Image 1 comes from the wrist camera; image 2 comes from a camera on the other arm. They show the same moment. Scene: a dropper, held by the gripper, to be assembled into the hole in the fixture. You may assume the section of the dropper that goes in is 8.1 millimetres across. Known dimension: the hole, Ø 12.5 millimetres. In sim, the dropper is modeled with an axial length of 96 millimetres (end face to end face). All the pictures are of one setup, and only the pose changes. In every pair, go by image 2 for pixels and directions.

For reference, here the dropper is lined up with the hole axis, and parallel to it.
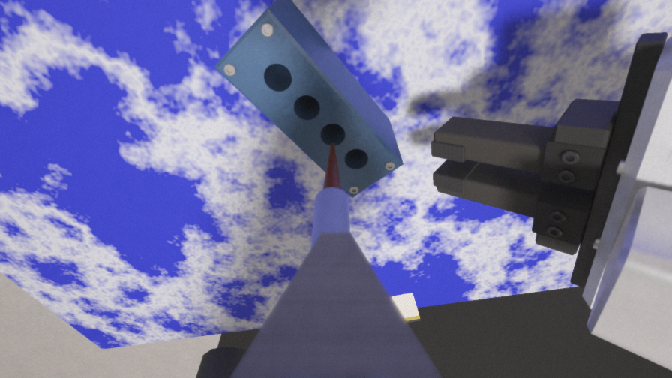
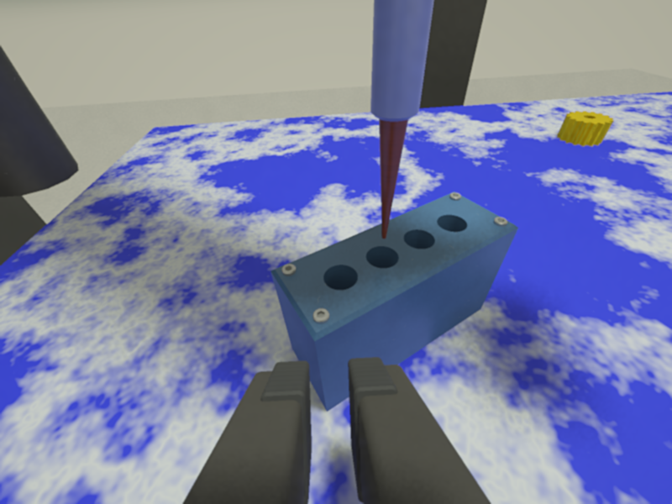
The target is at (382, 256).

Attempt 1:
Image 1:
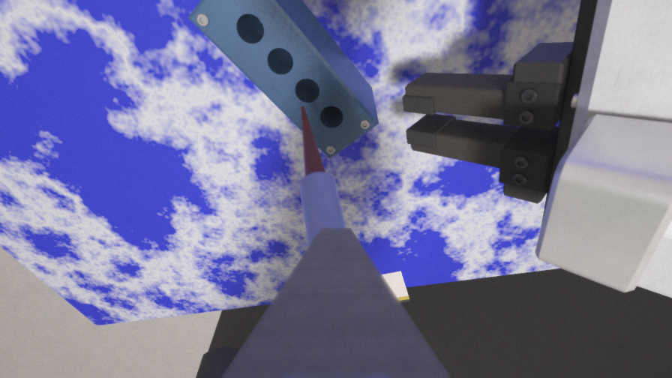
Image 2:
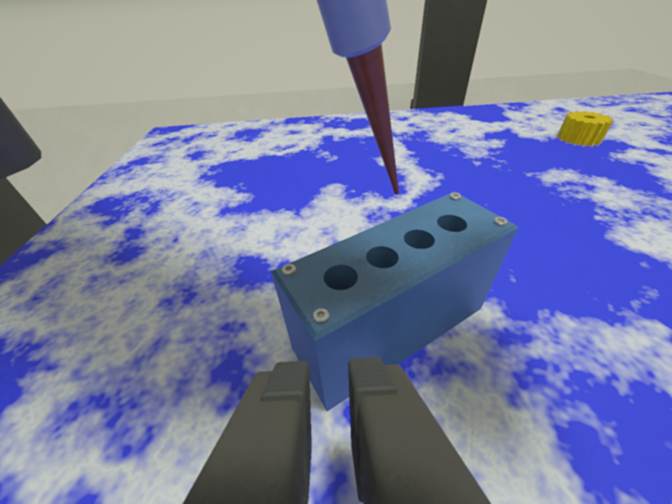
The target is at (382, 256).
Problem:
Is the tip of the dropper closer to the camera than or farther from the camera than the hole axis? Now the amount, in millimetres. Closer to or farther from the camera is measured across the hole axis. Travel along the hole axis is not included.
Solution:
closer, 0.8 mm

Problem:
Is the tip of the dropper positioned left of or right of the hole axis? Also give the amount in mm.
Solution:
right, 2.9 mm

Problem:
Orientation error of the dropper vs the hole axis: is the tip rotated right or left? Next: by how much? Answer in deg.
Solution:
right, 14°

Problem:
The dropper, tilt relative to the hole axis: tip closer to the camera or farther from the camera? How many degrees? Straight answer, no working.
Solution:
farther, 12°

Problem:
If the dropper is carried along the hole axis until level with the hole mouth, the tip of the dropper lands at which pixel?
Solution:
(389, 258)

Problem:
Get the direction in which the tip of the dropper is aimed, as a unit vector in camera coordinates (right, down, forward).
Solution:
[0.32, 0.59, 0.74]

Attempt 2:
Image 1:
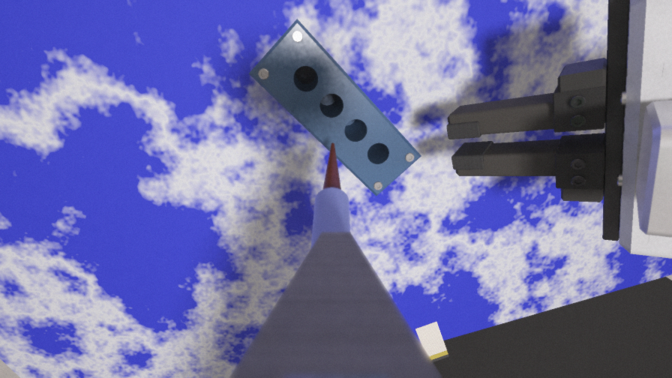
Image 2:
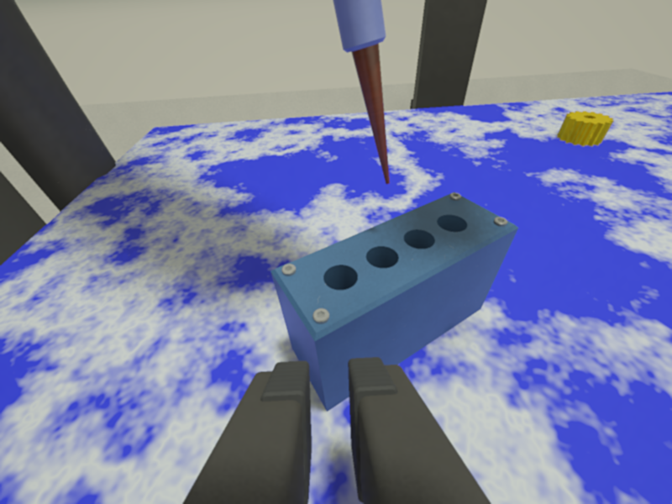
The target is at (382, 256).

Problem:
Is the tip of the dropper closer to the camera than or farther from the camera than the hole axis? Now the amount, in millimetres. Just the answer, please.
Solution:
farther, 14.4 mm

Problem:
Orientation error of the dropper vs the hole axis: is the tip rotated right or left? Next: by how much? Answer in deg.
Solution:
right, 13°

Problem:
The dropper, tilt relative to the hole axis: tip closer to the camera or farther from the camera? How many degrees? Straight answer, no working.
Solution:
closer, 6°

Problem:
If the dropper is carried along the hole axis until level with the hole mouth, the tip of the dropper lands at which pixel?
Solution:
(383, 233)

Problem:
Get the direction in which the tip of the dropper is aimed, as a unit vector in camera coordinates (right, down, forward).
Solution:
[0.25, 0.80, 0.54]

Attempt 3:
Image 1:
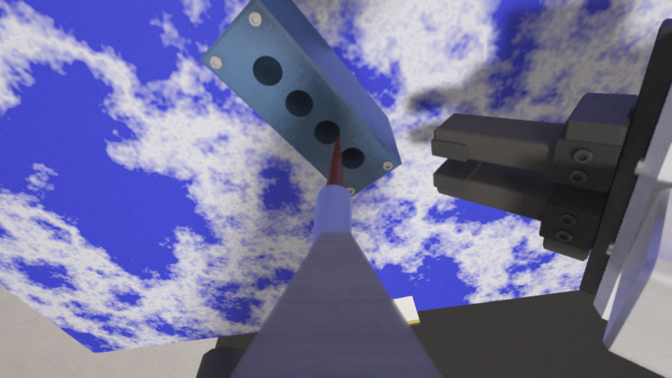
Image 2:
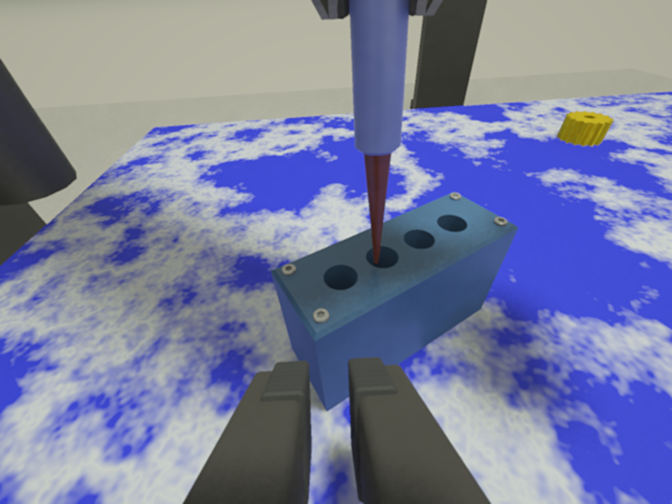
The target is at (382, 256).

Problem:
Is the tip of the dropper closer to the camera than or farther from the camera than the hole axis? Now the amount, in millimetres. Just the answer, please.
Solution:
closer, 5.1 mm

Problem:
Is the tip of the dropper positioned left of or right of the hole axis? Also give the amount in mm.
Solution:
left, 2.1 mm

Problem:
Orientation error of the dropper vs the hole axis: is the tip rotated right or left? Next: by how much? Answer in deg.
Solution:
right, 2°

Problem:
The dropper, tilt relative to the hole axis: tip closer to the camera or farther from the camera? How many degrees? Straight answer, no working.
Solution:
closer, 2°

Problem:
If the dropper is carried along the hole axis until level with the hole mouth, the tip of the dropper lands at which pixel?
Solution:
(375, 265)

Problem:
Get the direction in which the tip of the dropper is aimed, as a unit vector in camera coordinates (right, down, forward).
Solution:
[0.08, 0.77, 0.64]

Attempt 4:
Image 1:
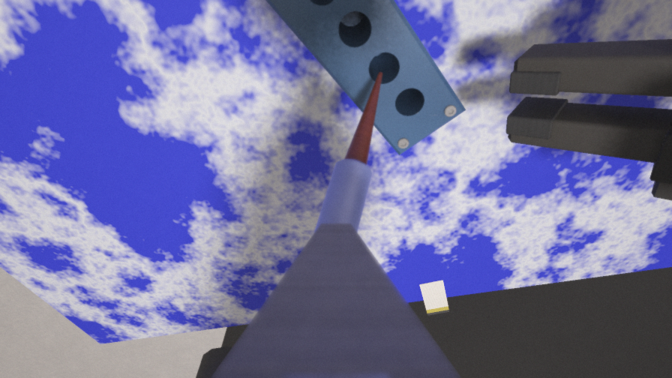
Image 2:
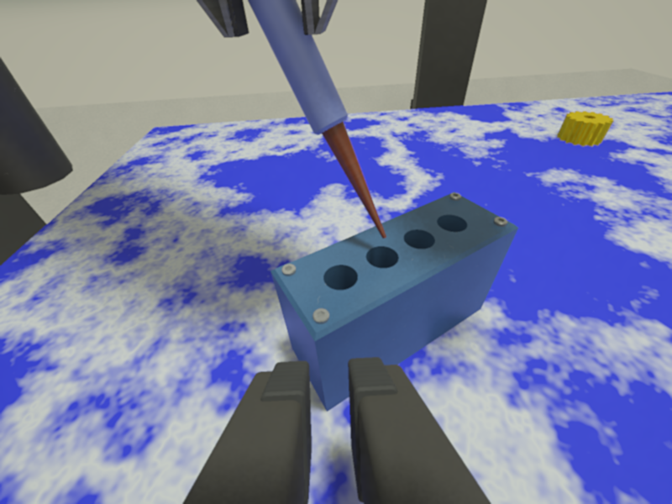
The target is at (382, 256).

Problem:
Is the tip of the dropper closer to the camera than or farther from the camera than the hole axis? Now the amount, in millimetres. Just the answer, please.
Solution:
farther, 2.4 mm

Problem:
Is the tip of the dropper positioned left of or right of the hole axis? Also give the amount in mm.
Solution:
right, 0.2 mm

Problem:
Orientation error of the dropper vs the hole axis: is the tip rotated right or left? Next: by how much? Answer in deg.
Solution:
right, 28°

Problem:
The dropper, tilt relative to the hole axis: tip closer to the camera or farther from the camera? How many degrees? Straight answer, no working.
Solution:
closer, 17°

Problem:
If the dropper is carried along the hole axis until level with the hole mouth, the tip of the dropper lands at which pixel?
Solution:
(383, 252)

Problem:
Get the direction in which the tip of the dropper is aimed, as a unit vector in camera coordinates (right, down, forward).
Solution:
[0.45, 0.84, 0.30]

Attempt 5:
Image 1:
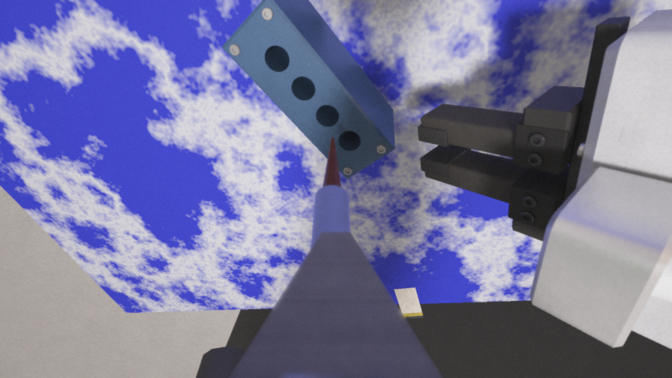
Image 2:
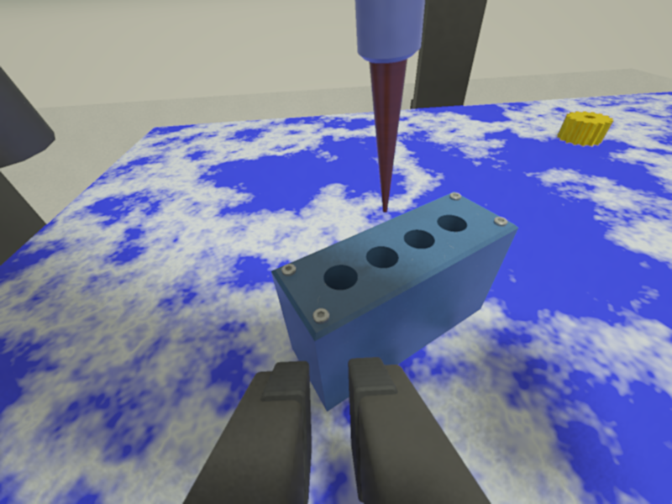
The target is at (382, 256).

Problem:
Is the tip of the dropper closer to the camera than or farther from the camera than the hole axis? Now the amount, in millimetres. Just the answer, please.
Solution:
closer, 6.2 mm

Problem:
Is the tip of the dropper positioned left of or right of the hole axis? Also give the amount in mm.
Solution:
left, 0.3 mm

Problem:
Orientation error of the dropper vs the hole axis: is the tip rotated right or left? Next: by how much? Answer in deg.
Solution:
right, 3°

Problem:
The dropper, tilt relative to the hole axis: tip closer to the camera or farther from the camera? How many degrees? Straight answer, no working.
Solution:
farther, 7°

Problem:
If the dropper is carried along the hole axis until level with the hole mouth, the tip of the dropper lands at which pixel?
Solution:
(380, 268)

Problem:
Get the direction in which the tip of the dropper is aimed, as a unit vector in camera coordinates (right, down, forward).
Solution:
[0.11, 0.66, 0.74]
